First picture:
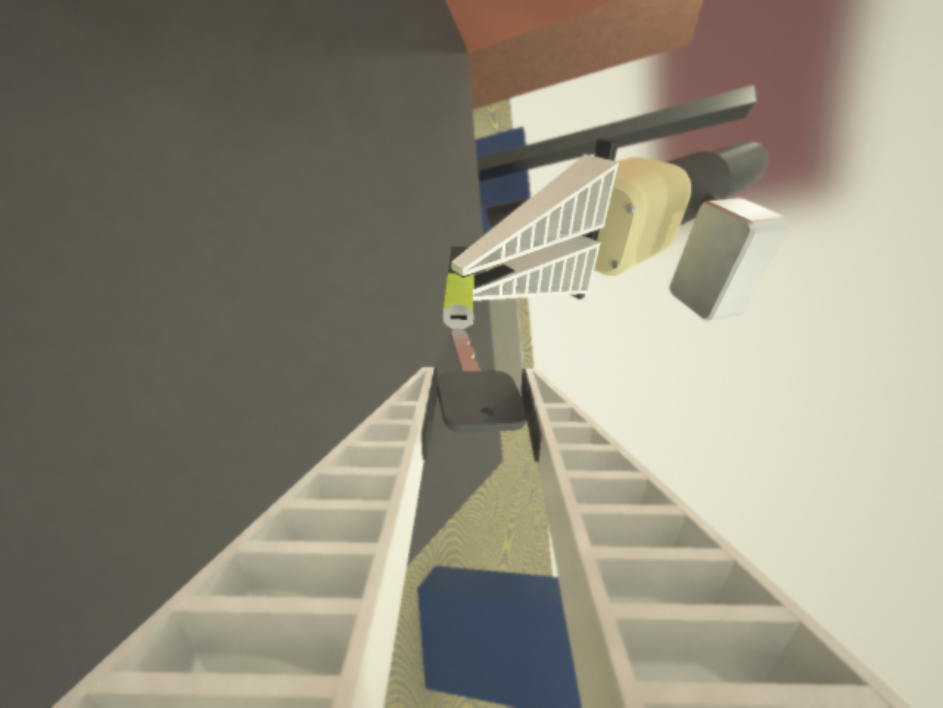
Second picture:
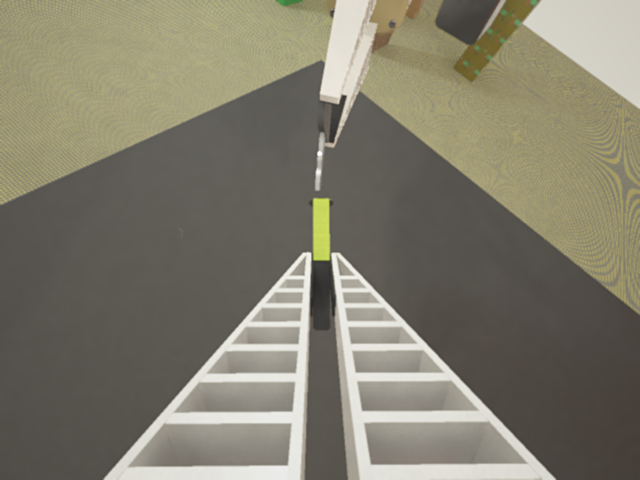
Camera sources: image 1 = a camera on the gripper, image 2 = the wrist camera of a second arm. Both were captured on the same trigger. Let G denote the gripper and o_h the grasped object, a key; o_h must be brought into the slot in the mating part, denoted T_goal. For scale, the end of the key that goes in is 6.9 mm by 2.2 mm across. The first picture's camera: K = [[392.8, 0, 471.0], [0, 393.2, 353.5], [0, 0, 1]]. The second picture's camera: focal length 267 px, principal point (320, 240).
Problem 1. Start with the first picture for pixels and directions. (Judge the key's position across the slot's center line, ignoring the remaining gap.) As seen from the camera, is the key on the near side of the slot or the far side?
far
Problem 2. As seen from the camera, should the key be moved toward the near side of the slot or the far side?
near
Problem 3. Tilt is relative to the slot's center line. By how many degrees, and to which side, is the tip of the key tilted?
12° to the left
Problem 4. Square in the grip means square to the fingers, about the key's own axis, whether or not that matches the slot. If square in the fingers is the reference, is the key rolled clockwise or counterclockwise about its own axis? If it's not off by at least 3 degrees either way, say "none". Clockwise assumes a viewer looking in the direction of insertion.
Clockwise
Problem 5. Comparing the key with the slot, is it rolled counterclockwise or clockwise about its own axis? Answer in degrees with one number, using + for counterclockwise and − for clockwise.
-7
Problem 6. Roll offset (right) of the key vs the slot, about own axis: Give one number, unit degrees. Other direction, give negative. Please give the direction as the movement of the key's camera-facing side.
7
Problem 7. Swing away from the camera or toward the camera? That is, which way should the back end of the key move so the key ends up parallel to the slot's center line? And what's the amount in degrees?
6 degrees away
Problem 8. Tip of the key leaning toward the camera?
No
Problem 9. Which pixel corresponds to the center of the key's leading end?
(458, 330)
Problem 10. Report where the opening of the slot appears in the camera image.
(458, 317)
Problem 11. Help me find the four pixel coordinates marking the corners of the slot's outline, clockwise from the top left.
(449, 314), (466, 314), (466, 319), (449, 319)
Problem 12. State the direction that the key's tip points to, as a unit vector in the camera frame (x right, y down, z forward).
[-0.20, -0.56, 0.81]
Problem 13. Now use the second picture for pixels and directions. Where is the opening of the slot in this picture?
(321, 203)
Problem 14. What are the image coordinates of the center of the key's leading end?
(317, 191)
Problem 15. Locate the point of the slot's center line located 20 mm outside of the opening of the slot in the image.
(320, 169)
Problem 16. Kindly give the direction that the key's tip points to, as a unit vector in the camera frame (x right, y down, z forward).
[-0.09, 0.99, -0.08]
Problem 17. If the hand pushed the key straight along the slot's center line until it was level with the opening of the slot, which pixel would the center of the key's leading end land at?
(317, 203)
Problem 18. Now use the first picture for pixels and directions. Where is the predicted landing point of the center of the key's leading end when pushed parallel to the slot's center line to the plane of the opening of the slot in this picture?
(458, 320)
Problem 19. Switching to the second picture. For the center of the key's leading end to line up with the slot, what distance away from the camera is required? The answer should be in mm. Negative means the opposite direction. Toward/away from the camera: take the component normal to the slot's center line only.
0.1
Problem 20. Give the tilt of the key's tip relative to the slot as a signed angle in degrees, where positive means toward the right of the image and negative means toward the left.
-5°
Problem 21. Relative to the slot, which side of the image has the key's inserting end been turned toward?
Left
